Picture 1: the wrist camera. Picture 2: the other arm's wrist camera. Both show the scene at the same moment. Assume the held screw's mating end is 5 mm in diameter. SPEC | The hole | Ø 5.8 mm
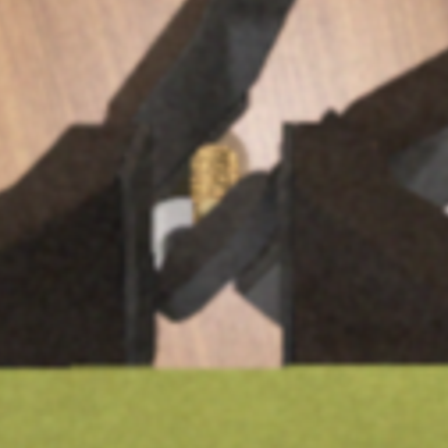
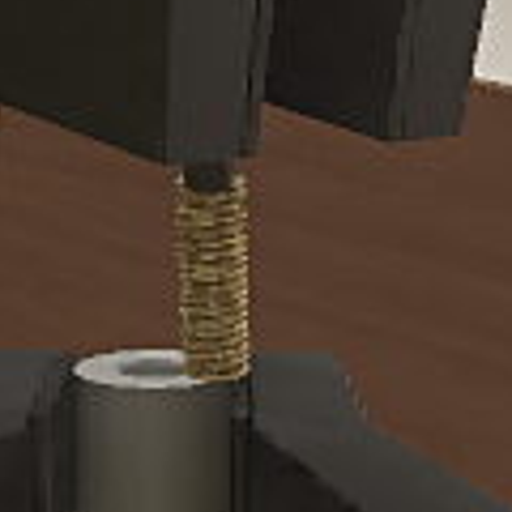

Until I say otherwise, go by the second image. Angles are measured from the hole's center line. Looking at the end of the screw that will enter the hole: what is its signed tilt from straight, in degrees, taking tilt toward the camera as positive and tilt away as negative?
-3°
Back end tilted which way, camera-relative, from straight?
Toward the camera.
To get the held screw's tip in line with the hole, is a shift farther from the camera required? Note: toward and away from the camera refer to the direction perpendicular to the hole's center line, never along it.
Yes
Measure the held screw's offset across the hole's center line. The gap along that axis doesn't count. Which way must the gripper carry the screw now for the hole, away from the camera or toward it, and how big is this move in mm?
Away from the camera, 10.6 mm.
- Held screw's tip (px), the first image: [216, 165]
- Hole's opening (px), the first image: [187, 250]
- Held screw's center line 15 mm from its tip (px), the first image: [217, 225]
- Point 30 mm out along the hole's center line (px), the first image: [166, 403]
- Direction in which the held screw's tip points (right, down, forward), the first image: [-0.06, -0.29, 0.96]
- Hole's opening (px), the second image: [155, 368]
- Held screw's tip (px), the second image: [215, 371]
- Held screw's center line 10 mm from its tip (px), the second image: [212, 235]
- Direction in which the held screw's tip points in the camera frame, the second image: [0.01, 0.98, 0.19]
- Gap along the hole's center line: 2.2 mm
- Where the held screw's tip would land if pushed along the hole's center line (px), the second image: [215, 401]
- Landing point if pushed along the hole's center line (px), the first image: [217, 157]
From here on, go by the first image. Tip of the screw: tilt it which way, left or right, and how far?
3° to the right
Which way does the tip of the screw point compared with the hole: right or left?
Left
